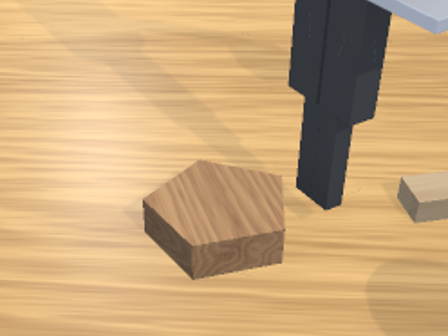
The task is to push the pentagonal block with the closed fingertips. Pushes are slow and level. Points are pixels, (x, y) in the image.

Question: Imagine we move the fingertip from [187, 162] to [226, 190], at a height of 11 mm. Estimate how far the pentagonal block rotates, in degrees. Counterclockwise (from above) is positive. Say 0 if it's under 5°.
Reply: -20
